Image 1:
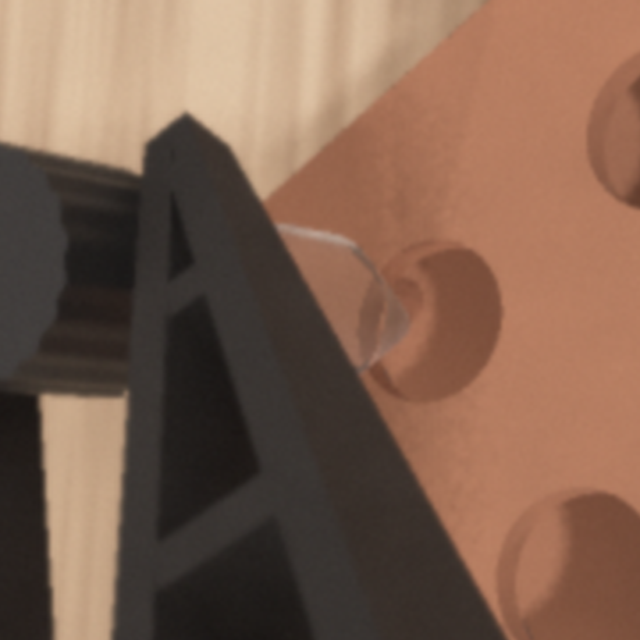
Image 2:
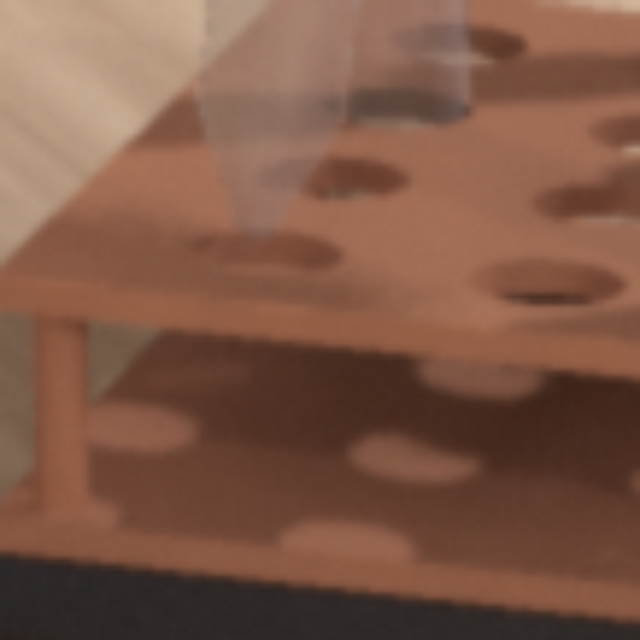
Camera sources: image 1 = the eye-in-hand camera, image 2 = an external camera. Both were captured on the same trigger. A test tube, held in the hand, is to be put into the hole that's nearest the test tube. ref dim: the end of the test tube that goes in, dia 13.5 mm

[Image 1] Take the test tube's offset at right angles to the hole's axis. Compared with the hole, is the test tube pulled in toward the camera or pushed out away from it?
Pushed out
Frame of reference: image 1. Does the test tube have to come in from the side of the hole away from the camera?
Yes
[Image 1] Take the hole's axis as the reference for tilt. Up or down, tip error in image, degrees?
Up 7°
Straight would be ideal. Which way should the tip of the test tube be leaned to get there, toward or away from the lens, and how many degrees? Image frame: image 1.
Toward the lens, 4°
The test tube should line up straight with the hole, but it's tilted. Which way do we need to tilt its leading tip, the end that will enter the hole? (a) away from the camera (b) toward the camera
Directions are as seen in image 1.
b
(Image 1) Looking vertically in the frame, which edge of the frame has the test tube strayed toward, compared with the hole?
The bottom edge
